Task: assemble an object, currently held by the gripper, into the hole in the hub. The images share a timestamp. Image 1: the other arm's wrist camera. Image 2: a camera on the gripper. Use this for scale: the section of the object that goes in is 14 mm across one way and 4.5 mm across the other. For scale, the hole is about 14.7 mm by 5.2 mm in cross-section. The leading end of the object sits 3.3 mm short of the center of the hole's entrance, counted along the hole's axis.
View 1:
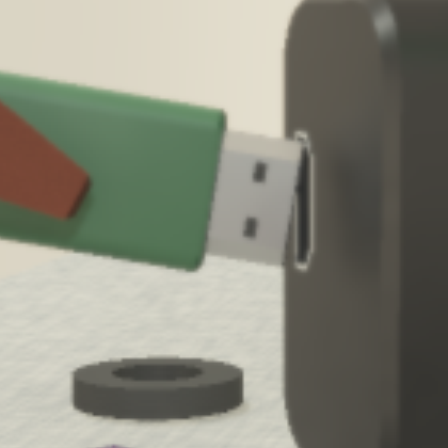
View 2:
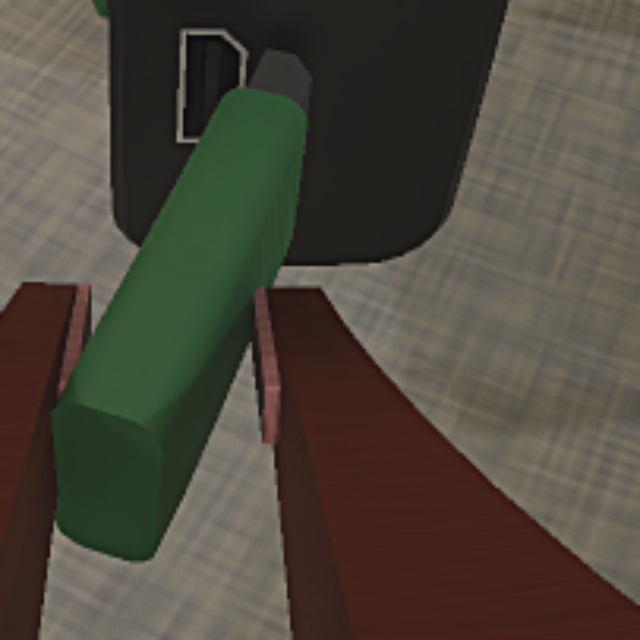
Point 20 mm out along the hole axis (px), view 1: (132, 206)
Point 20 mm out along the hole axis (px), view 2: (213, 254)
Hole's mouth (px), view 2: (211, 88)
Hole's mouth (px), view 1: (304, 201)
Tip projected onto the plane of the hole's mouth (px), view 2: (282, 87)
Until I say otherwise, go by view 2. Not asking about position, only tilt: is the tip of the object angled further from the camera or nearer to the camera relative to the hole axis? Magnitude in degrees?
Further, 12°
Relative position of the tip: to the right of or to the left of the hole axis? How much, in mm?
Right, 6.9 mm
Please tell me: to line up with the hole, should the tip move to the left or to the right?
Left
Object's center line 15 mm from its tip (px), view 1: (160, 182)
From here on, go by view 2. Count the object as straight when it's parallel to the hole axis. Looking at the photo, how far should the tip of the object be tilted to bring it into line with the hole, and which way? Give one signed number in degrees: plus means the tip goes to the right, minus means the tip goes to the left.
-18°
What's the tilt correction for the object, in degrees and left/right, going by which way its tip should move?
18° left
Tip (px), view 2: (284, 112)
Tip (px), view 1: (294, 205)
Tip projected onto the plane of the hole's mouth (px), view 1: (322, 204)
